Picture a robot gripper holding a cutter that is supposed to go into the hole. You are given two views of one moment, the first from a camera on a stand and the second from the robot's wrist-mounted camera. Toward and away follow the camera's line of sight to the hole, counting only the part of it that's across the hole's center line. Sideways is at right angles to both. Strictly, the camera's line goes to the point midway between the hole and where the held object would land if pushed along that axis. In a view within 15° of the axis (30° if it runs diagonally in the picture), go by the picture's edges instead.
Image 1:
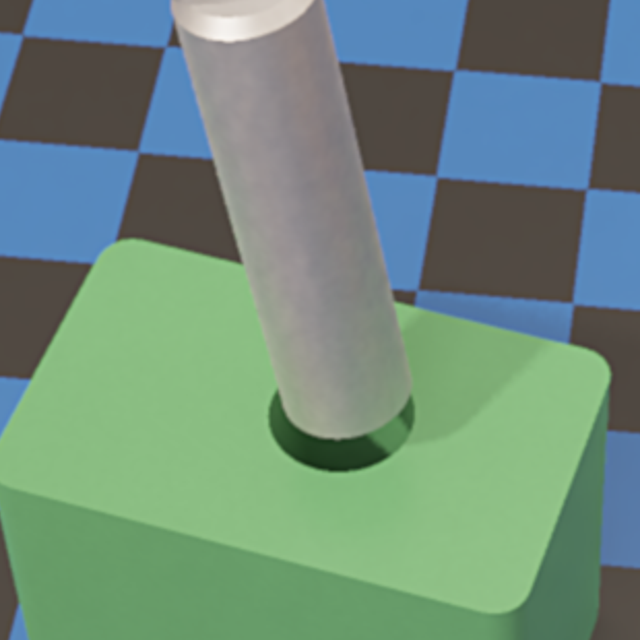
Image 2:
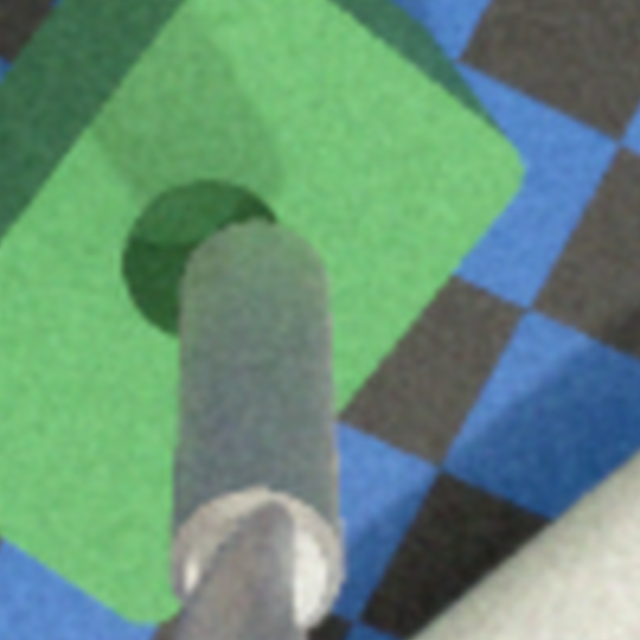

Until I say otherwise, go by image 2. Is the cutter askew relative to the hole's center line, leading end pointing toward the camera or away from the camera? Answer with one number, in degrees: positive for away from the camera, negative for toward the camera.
-3
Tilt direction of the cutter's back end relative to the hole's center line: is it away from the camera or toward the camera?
Away
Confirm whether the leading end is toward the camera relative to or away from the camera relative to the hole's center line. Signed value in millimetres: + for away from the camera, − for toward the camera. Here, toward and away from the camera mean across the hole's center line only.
1
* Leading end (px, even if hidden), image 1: (349, 398)
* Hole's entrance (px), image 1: (341, 414)
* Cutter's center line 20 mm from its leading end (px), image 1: (301, 210)
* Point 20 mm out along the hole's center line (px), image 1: (330, 246)
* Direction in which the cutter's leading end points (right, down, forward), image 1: [0.13, 0.69, 0.71]
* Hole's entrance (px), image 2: (205, 261)
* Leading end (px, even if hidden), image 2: (255, 285)
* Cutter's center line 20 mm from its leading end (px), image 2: (255, 413)
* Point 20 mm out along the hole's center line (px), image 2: (241, 355)
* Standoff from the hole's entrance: 5 mm
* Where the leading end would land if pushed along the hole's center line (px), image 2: (246, 261)
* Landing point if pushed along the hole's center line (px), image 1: (352, 440)
